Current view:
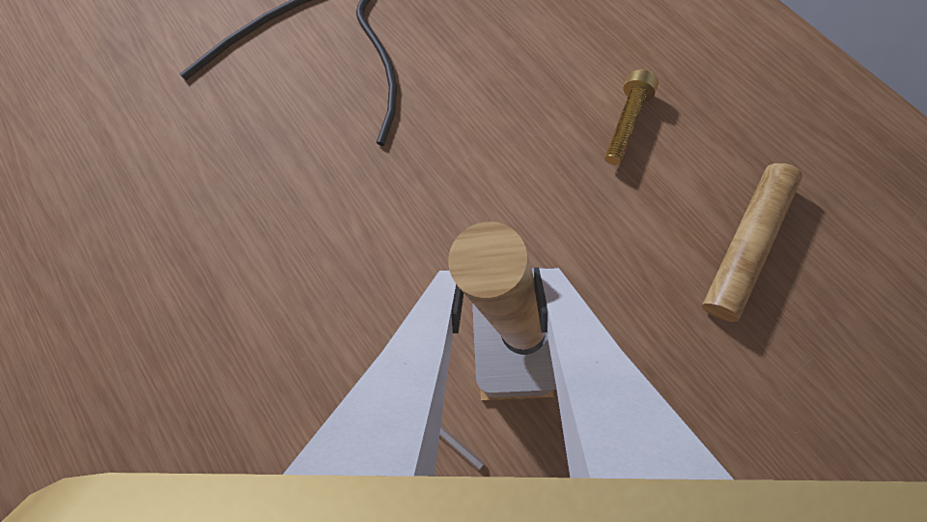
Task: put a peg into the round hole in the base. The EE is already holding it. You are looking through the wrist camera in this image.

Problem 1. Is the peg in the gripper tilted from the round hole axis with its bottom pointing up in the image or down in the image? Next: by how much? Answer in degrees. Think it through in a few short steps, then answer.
Bottom at [522, 326]
50 mm back along its center line: [511, 303]
If it were straight, that would be at [527, 303]
The difference has a component of 0.6 px up in the image
At about 2.54 px/mm, that's 0.6 / 2.54 = 0.2 mm
Its top leans asin(0.2 / 50) = 0° that way
Final answer: 0°
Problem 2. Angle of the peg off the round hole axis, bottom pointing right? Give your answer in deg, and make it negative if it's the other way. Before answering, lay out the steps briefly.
Bottom at [522, 326]
50 mm back along its center line: [511, 303]
If it were straight, that would be at [527, 303]
The difference has a component of 16.5 px left
At about 2.6 px/mm, that's 16.5 / 2.6 = 6.3 mm
Its top leans asin(6.3 / 50) = 7° that way, so its bottom points right
Final answer: 7
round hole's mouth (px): [523, 331]
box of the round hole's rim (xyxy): [500, 308, 547, 354]
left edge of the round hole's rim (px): [500, 331]
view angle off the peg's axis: 11°
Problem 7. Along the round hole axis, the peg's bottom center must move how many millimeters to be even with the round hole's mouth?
Unclear when looking along the axis: about 0 to 17 mm. A side view would help.
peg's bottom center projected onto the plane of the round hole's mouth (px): [521, 330]
